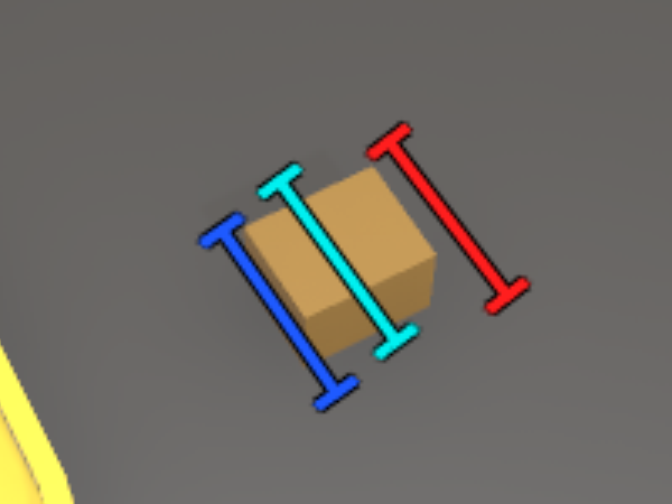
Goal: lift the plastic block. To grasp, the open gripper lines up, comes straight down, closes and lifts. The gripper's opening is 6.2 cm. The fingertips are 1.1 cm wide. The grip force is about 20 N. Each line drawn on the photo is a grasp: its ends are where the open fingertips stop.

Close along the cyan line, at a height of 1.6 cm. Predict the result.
It's held firmly, and lifts cleanly.
